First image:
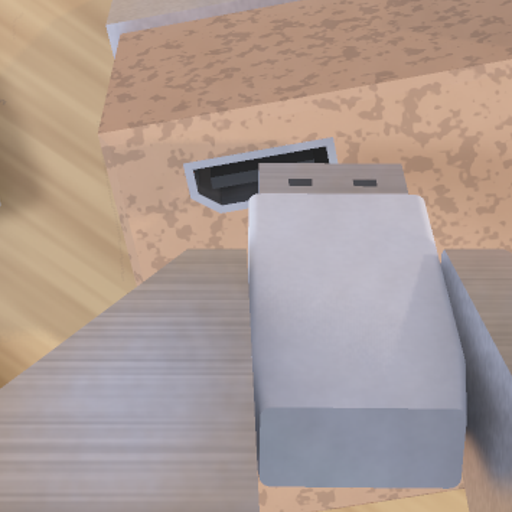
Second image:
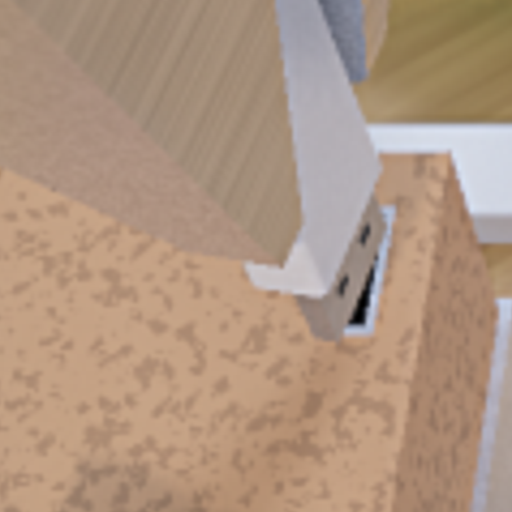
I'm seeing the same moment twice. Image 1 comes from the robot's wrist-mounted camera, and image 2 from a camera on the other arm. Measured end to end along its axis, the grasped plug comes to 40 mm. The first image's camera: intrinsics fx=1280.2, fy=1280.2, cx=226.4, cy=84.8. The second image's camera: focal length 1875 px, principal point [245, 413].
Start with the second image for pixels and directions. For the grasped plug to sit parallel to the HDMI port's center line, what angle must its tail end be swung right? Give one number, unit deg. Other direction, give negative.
1
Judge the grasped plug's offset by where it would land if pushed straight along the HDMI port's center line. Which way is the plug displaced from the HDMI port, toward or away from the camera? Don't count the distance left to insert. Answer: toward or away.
toward
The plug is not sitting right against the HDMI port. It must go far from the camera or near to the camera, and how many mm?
Far from the camera, by 7.0 mm.
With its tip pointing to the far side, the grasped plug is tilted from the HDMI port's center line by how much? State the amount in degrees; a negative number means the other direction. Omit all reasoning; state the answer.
-2
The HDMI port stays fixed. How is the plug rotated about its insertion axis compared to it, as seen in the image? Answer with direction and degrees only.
clockwise 11 degrees
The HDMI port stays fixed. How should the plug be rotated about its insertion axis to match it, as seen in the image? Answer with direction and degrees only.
counterclockwise 11 degrees
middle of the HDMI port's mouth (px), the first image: [263, 177]
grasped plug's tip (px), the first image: [329, 182]
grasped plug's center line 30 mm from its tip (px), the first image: [351, 365]
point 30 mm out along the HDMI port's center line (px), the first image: [272, 336]
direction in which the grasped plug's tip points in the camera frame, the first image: [0.02, -0.41, 0.91]
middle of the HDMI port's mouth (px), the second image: [353, 270]
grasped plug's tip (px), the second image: [344, 282]
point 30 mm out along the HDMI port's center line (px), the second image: [276, 82]
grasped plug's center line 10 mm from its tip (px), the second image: [316, 221]
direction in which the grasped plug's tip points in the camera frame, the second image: [0.30, 0.53, 0.80]
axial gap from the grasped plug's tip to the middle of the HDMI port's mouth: 7.7 mm
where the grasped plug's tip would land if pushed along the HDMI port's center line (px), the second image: [362, 325]
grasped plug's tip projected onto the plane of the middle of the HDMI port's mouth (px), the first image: [323, 149]
